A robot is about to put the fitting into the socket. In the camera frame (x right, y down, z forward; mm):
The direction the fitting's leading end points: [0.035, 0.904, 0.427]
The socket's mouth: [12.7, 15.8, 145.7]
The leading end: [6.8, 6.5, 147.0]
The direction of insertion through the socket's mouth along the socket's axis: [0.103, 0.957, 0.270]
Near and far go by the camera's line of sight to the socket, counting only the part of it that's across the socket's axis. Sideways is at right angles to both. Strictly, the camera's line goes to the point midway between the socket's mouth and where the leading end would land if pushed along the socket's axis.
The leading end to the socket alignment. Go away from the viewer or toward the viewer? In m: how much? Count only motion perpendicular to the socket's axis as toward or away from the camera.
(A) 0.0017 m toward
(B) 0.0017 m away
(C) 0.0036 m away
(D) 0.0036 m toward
D
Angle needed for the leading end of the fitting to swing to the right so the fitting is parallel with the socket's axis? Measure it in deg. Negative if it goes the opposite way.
+4
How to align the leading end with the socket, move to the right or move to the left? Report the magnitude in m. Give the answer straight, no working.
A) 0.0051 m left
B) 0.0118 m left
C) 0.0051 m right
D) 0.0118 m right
C
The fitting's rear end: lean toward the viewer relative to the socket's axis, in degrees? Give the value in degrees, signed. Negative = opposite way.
+9
